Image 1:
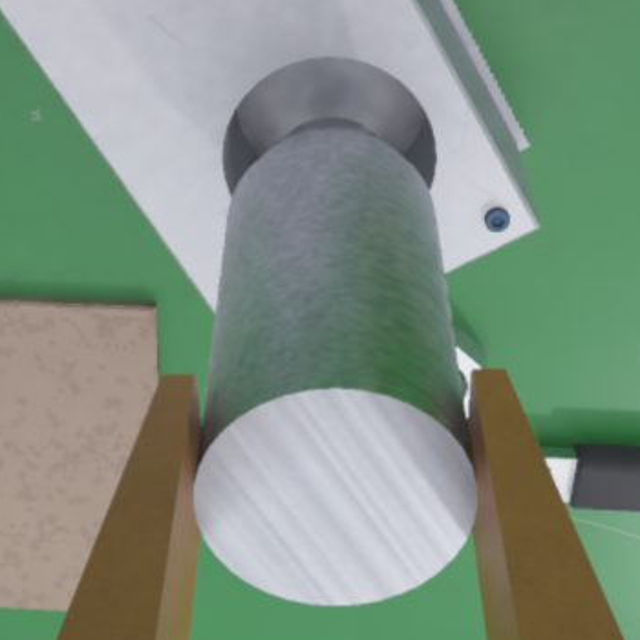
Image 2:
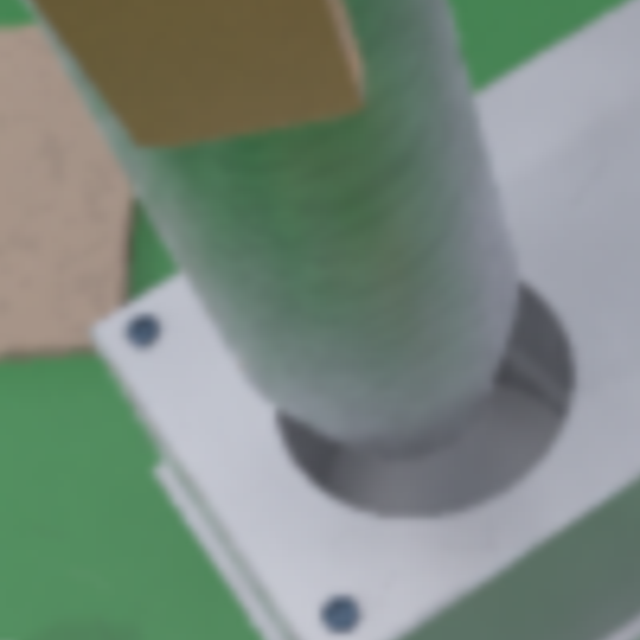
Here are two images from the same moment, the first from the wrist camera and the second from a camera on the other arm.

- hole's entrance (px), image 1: x=328, y=161
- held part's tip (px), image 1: x=330, y=172
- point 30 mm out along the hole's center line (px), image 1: x=326, y=243
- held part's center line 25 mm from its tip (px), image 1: x=331, y=247
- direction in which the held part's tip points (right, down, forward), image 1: [0.04, -0.57, 0.82]
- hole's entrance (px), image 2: x=423, y=382
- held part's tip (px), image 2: x=406, y=383
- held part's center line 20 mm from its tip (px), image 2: x=368, y=290
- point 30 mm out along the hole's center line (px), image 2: x=377, y=230
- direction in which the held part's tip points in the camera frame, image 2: [0.17, 0.48, 0.86]
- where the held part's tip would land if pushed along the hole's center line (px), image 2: x=407, y=386
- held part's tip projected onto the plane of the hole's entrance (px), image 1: x=330, y=171
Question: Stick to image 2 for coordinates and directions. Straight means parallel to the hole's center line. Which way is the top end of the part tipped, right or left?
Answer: It's tipped left.
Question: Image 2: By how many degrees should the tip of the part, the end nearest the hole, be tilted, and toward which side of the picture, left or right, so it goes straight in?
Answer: 3° to the left
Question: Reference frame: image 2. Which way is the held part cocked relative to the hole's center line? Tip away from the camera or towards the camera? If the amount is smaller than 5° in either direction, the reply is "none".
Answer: none
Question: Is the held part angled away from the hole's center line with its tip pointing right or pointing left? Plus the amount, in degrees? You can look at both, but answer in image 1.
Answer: 1° left
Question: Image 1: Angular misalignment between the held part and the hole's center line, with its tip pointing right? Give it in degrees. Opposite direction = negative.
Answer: -1
